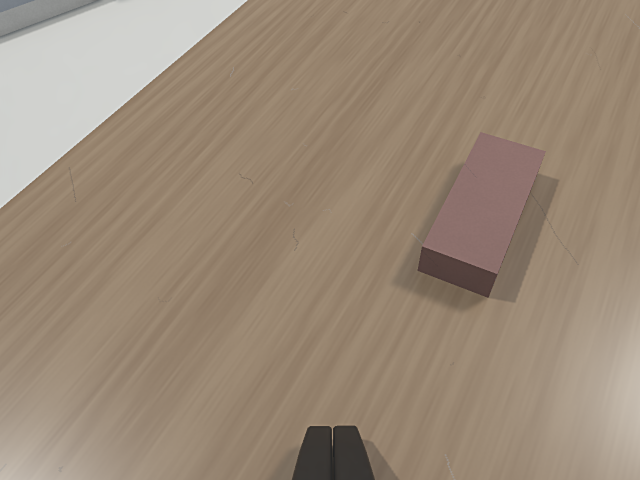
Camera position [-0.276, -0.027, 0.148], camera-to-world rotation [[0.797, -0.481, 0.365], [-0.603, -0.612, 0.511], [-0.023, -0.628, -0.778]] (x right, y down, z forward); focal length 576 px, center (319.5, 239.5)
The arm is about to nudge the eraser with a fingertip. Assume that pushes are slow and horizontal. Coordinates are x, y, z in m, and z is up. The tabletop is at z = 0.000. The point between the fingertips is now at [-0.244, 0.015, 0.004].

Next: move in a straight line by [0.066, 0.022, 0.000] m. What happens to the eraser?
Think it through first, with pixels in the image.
The push goes from [332, 437] to [455, 253].
In the image, it goes mostly up.
The center of mass is at [484, 208]. Projected to the push's height, it's at [482, 213].
The push's line passes through the center of mass.
Pushing up, through the center of mass, slides it with almost no turn.
Answer: It slides along with almost no turn.
